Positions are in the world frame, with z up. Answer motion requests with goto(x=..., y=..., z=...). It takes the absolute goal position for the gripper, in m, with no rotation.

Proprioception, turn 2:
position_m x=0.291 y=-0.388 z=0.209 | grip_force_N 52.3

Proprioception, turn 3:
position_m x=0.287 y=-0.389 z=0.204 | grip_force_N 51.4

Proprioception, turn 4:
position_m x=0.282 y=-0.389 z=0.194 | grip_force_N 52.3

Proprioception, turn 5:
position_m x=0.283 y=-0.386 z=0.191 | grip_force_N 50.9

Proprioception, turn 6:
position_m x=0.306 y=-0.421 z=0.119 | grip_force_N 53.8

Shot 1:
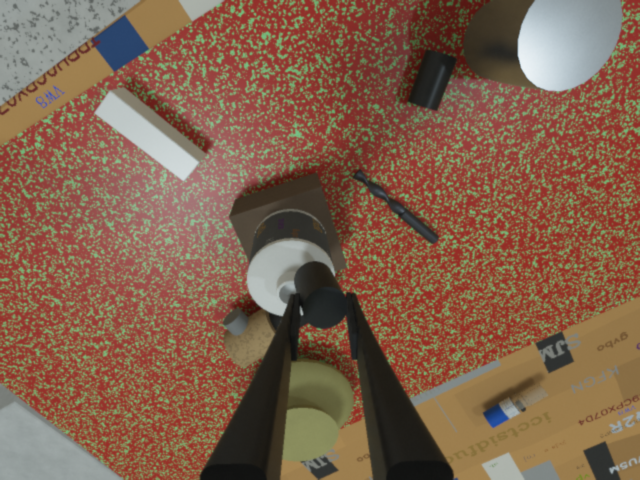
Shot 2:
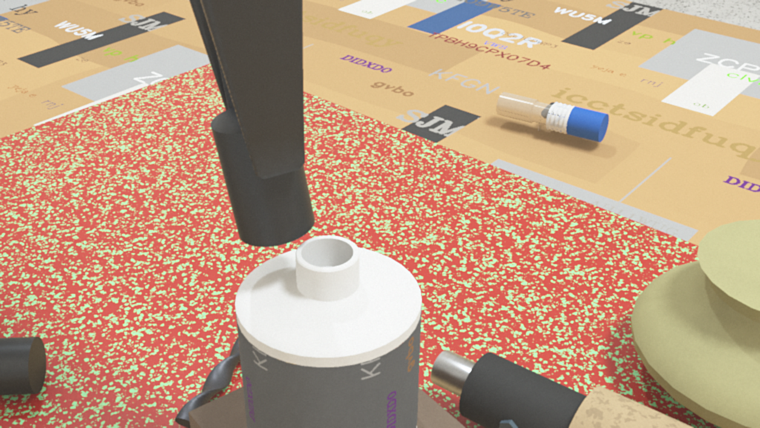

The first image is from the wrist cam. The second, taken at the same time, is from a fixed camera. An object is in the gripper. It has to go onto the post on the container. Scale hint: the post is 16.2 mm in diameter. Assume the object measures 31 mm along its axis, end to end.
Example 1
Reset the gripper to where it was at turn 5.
goto(x=0.283, y=-0.386, z=0.191)
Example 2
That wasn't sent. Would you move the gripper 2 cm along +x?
goto(x=0.326, y=-0.421, z=0.119)
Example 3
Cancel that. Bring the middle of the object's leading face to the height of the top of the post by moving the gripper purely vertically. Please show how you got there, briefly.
Now at x=0.306 y=-0.421 z=0.119
Move by x=0.000 y=0.000 z=-0.003
x: 0.306 + 0.000 = 0.306
y: -0.421 + 0.000 = -0.421
z: 0.119 - 0.003 = 0.116
Final answer: goto(x=0.306, y=-0.421, z=0.116)
